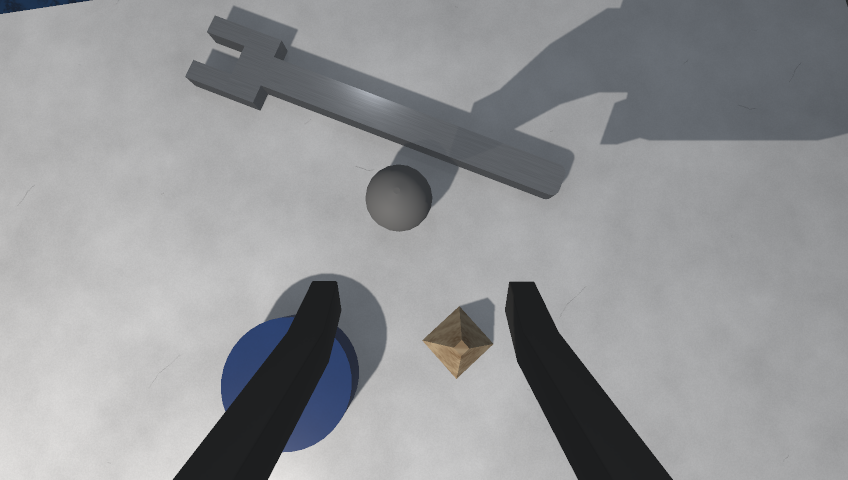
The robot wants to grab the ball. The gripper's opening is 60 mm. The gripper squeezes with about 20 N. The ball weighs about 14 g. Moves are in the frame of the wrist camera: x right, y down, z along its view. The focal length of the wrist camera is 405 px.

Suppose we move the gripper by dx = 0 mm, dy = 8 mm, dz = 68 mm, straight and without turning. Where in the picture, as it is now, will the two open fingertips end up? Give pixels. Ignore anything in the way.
[366, 293] and [480, 293]

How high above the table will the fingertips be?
18 mm

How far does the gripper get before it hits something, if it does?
All the way

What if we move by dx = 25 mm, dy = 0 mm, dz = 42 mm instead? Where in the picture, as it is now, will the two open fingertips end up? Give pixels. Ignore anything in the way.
[413, 283] and [543, 284]

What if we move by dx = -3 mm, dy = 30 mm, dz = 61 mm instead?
[359, 338] and [477, 338]
